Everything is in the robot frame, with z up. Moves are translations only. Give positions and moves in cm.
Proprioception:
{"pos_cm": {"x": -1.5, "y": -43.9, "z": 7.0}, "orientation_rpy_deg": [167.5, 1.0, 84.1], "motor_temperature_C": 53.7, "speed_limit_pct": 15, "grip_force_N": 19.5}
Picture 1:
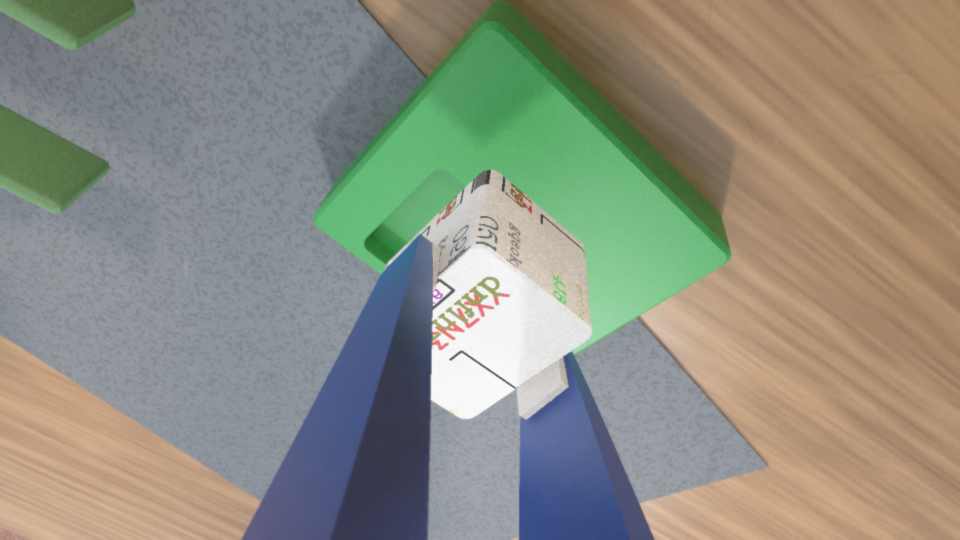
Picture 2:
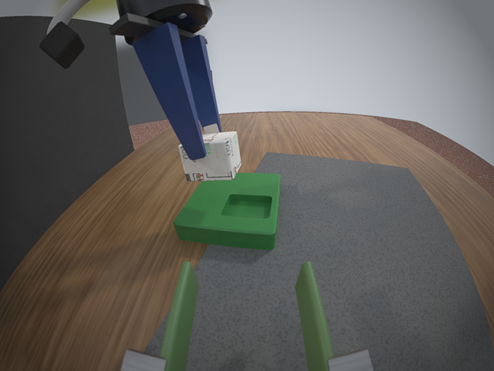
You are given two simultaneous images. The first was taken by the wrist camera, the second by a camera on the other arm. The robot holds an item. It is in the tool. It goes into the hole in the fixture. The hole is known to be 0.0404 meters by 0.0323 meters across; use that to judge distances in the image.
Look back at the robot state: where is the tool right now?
{"x": -1.5, "y": -43.9, "z": 7.0}
